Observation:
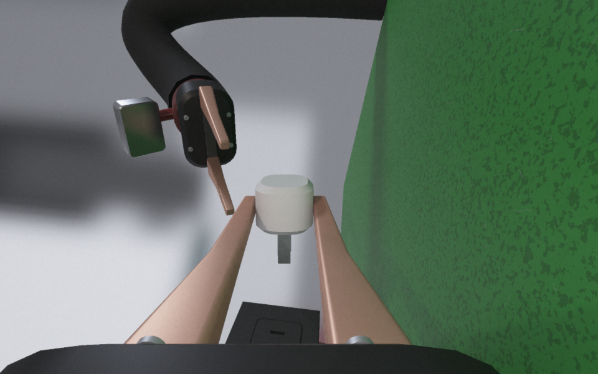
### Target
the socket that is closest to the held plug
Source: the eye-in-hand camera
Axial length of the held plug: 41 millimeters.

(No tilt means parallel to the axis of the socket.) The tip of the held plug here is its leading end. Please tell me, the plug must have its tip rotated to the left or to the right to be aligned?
To the left.

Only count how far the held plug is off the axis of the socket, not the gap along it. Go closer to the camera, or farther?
Closer.

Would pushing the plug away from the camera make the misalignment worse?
Yes

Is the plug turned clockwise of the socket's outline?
No.

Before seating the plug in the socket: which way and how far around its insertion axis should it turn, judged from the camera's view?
clockwise 5°

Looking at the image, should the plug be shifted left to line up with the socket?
Yes

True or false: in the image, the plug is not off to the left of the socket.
True

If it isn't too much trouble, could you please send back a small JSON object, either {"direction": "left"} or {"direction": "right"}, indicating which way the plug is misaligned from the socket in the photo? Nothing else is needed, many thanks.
{"direction": "right"}
